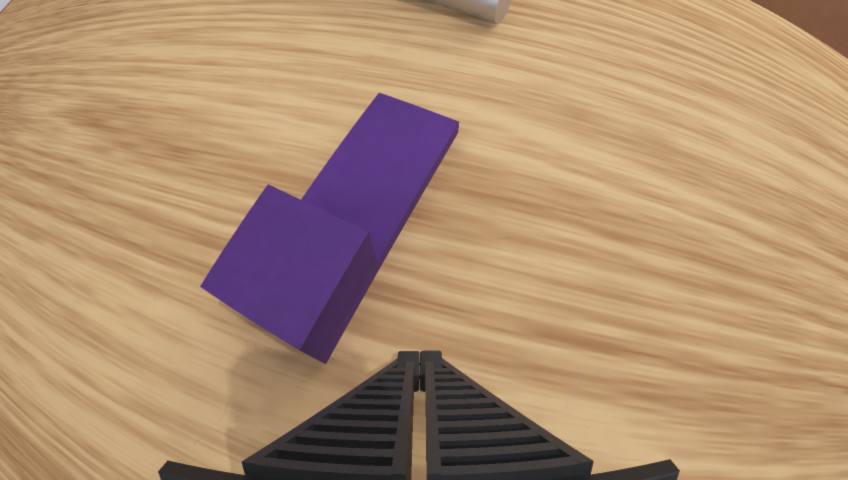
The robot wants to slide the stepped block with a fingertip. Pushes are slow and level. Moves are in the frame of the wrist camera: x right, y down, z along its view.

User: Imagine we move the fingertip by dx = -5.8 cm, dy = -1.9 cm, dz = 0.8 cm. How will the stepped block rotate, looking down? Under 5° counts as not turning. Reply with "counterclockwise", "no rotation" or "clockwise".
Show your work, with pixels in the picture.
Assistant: The push goes from (419, 358) to (290, 310).
In the picture, it goes mostly left.
The center of mass is at (322, 241). Projected to the push's height, it's at (326, 248).
The push's line passes below the center of mass.
Pushing left, below the center of mass, turns it clockwise.
Answer: clockwise

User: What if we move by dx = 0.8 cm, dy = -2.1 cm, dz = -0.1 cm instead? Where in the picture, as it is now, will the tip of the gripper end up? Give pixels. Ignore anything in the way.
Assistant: (439, 311)
